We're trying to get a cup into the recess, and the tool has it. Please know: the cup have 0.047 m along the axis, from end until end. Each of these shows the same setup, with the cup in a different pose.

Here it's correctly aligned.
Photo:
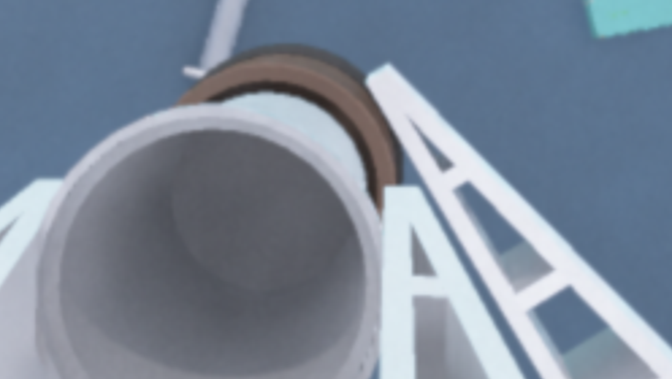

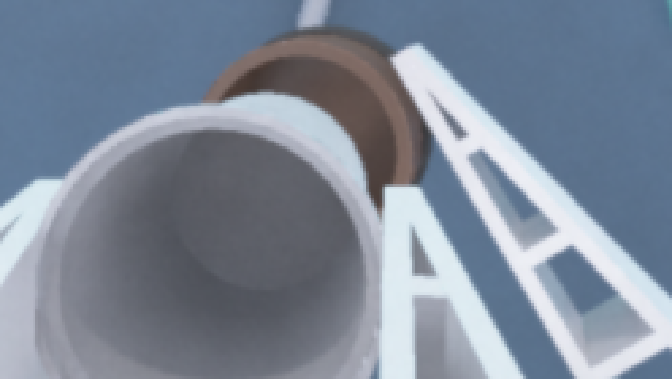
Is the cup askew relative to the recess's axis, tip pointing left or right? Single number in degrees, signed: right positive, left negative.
-7
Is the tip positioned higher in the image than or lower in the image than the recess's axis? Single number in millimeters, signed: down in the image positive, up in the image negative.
2
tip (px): (266, 193)
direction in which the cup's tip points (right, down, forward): [0.01, 0.03, 1.00]

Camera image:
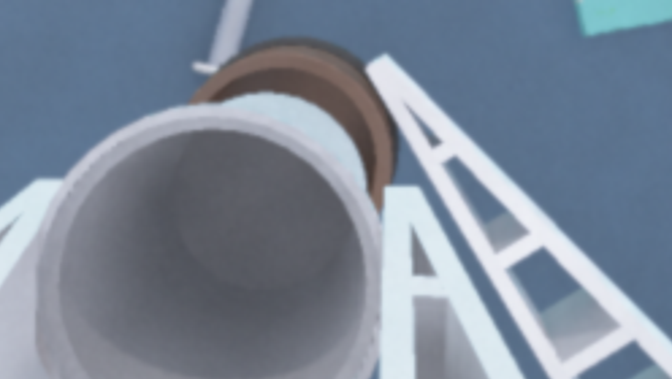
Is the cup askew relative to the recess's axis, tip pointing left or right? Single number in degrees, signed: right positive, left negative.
0
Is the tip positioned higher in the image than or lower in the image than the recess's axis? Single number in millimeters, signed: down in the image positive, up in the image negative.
0
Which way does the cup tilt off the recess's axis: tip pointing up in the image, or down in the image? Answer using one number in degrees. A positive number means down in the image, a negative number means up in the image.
0
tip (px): (266, 193)
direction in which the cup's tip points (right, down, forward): [0.01, 0.03, 1.00]

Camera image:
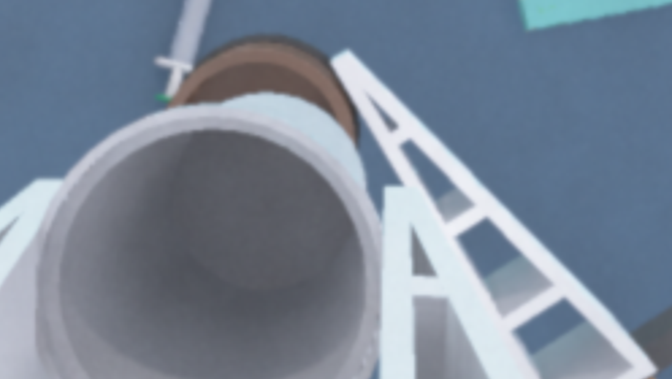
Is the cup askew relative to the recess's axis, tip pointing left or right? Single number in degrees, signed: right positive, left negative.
3
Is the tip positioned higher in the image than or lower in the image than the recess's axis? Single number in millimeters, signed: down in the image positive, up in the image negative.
-1
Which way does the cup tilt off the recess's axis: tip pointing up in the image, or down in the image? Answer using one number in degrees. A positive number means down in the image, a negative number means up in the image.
0
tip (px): (266, 193)
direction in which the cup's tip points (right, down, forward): [0.01, 0.03, 1.00]

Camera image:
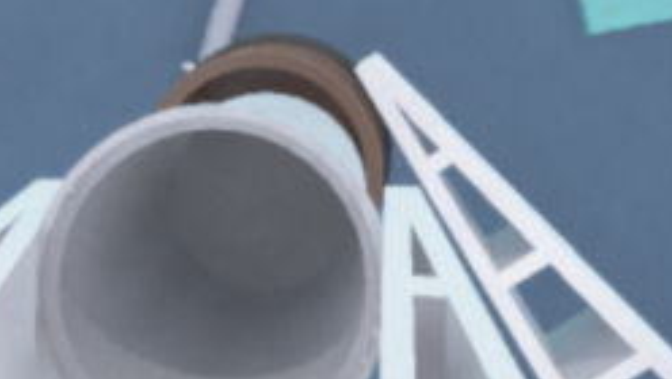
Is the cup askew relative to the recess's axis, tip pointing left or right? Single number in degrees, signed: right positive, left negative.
0
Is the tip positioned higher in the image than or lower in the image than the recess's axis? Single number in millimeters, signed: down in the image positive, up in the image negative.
2
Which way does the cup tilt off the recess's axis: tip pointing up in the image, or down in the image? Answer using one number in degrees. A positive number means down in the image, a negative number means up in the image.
0
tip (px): (266, 193)
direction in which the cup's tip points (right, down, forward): [0.01, 0.03, 1.00]
